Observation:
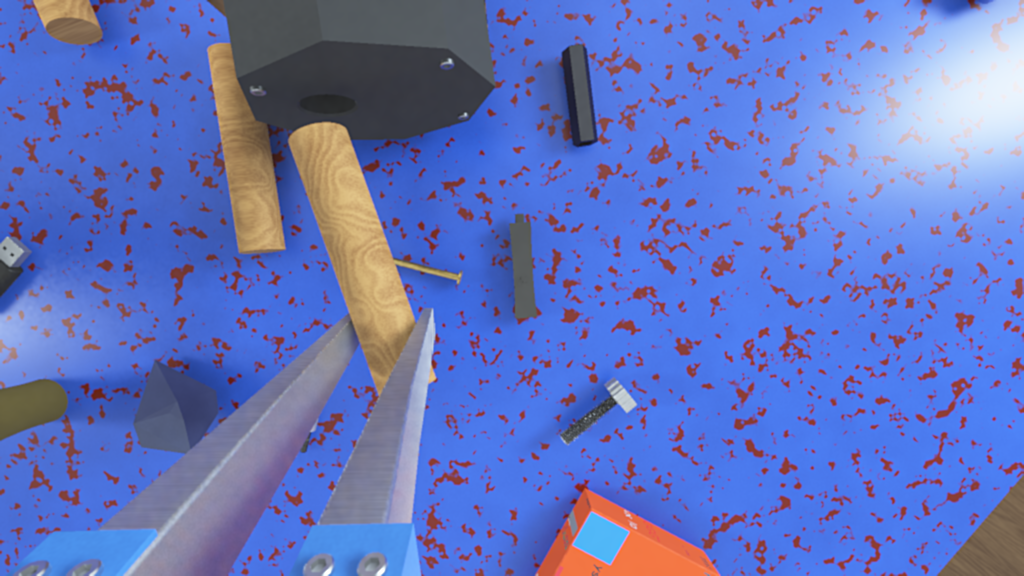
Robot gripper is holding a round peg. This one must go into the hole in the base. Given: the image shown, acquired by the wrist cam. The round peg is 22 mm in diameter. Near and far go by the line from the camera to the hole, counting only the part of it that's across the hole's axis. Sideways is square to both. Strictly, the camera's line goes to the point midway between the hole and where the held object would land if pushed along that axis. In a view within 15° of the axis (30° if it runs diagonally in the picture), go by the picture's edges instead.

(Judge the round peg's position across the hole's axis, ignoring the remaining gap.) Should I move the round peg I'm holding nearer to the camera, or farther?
I should move it farther.

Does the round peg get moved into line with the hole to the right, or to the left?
right

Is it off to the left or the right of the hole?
left

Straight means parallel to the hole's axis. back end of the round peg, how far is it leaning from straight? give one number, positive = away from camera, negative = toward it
-9°

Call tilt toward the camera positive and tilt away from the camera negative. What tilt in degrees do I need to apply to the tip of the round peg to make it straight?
+9°

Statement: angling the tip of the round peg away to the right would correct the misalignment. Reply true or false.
true

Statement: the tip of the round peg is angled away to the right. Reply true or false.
false
